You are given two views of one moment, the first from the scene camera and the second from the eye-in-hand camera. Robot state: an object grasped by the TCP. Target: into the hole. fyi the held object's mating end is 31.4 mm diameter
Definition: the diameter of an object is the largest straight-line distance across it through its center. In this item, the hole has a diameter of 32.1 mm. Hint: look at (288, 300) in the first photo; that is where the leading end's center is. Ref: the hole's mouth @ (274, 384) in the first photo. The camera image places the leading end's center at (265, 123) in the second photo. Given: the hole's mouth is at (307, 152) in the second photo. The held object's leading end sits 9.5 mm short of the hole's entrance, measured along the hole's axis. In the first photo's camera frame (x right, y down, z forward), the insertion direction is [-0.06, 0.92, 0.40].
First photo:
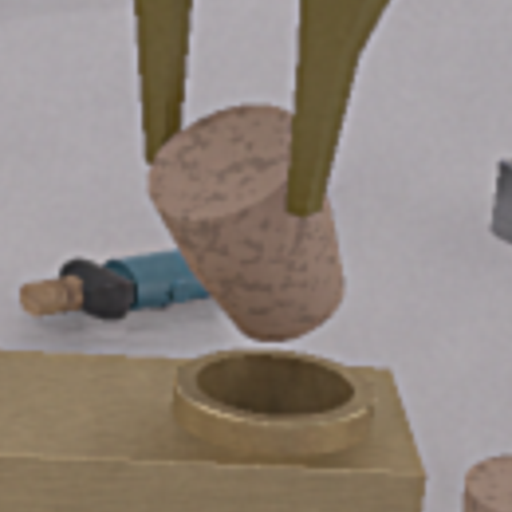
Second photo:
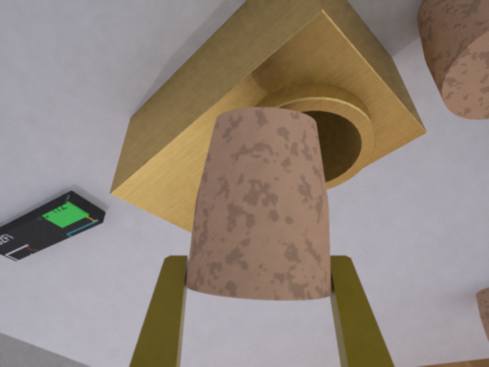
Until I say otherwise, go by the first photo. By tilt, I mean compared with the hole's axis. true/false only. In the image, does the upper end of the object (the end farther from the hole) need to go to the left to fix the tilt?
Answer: false

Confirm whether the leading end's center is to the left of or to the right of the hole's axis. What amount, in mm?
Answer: Right, 1.3 mm

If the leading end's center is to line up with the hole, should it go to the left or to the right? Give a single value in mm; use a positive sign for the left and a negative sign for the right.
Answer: 1.3

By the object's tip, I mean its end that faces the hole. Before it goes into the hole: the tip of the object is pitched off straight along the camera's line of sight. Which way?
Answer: Away from the lens

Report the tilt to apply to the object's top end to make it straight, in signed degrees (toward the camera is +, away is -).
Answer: -24°

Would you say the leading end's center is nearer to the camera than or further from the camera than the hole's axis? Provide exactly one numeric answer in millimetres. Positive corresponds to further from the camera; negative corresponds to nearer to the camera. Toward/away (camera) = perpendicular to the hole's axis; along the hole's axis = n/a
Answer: 24.1
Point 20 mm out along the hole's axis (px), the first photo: (283, 290)
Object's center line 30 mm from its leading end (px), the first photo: (241, 195)
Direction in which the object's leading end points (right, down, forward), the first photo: [0.35, 0.66, 0.66]
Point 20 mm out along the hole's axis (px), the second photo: (316, 205)
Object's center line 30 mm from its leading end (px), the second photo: (259, 247)
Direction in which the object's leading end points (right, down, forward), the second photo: [0.05, -0.99, 0.13]
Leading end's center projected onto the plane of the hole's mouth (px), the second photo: (263, 99)
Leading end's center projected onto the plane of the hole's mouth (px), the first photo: (284, 342)
